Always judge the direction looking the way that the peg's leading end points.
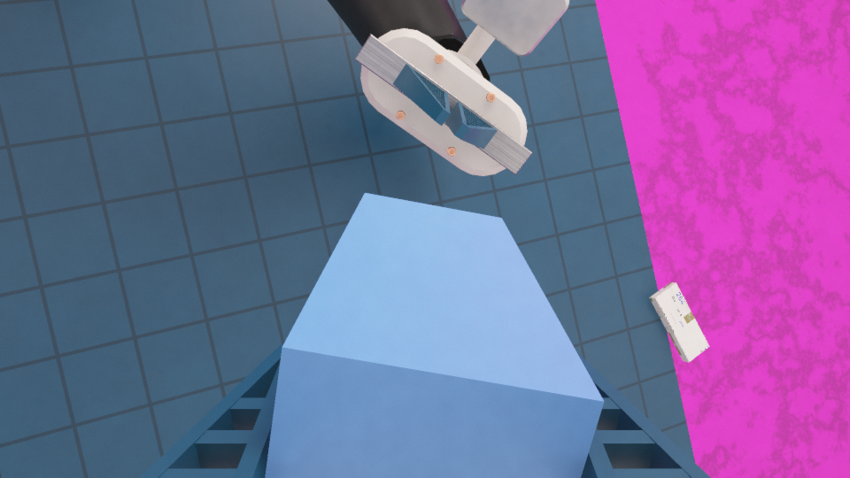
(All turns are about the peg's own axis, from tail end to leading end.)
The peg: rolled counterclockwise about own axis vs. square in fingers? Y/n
no
